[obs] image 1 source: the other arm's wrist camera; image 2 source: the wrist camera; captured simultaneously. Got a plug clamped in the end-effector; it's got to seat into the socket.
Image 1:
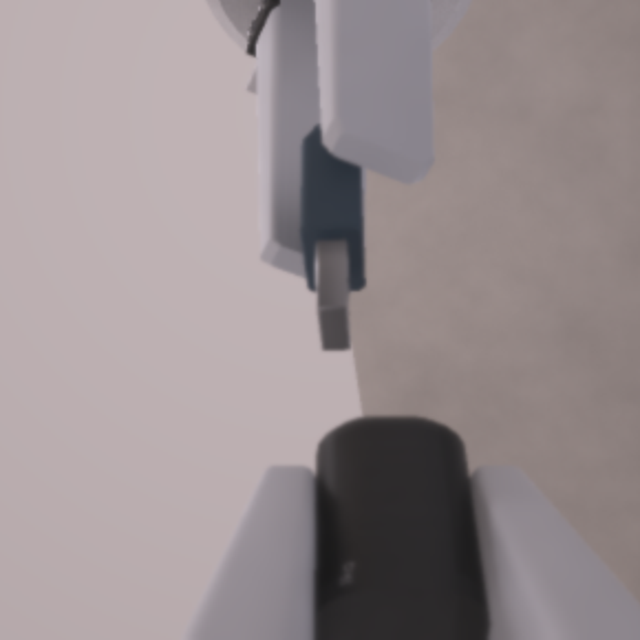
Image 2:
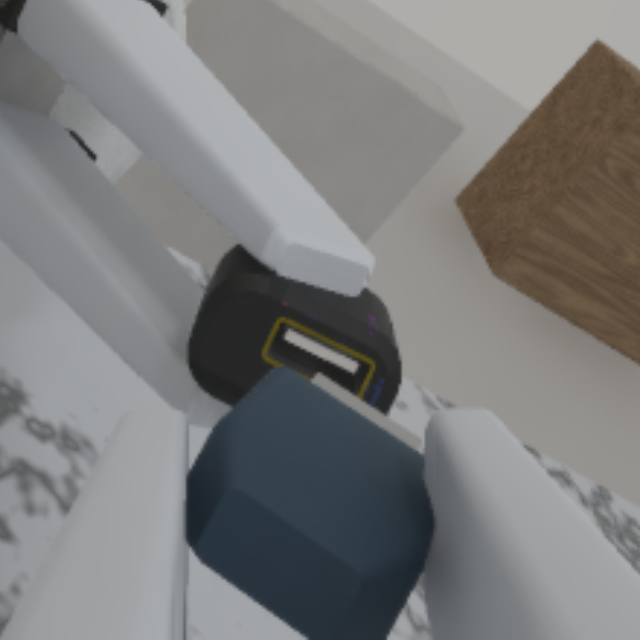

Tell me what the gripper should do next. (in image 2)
Swing the plug's tail end 11° right and 6° away from the camera, pivoting on its tip. Turn it 3° counterclockwise, as seen from its tail end. Move the plug 4.0 mm left and 2.3 mm away from the camera. Then guide it straight in.
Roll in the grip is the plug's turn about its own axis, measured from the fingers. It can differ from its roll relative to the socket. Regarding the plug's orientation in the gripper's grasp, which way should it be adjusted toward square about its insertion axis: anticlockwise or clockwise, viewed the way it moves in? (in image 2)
Anticlockwise
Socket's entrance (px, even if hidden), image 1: [368, 491]
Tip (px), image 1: [334, 330]
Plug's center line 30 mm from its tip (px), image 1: [333, 173]
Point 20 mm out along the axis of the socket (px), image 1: [363, 359]
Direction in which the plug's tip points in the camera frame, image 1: [0.00, 0.71, -0.70]
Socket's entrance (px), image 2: [318, 360]
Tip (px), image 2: [359, 424]
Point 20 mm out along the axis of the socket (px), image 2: [319, 421]
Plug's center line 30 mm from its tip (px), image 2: [296, 532]
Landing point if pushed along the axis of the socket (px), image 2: [349, 339]
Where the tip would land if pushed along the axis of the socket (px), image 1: [335, 503]
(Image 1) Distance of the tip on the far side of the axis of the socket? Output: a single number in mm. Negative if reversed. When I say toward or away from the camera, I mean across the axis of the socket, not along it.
2.3
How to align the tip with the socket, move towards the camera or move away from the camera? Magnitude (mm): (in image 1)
Towards, 2.3 mm
